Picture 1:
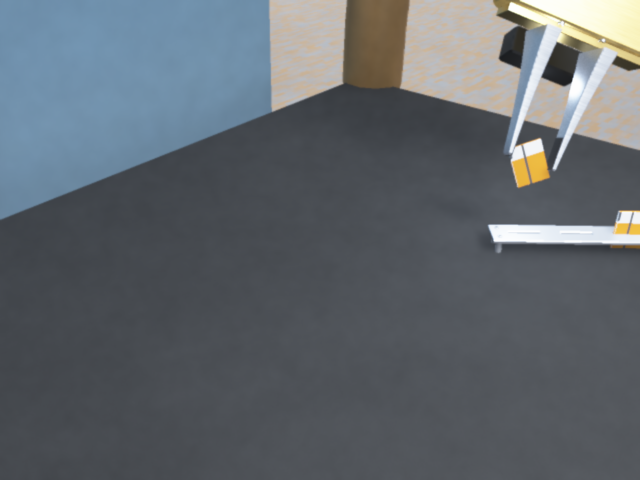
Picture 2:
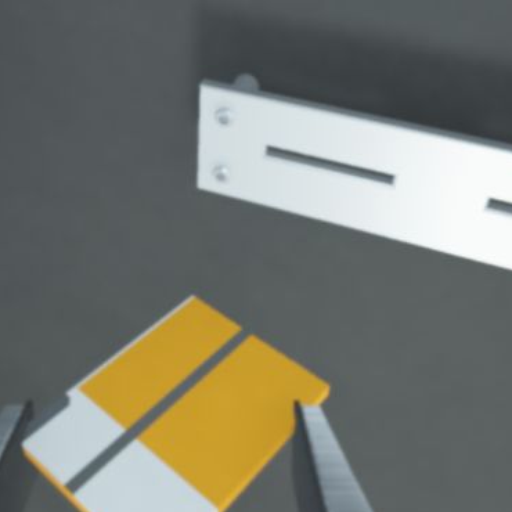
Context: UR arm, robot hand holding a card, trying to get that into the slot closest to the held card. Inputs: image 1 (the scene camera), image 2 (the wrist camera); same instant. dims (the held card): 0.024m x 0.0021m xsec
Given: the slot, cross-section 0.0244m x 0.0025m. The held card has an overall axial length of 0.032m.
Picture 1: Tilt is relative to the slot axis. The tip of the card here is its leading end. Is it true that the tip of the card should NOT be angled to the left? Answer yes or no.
no
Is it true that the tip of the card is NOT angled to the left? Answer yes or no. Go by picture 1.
yes
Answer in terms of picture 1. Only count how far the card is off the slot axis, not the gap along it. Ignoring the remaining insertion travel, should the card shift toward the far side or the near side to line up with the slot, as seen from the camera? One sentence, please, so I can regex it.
It should shift toward the far side.
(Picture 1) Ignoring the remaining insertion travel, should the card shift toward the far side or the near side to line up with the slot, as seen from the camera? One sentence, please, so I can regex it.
It should shift toward the far side.
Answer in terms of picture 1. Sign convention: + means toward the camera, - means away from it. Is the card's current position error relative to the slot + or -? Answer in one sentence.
The error is +.
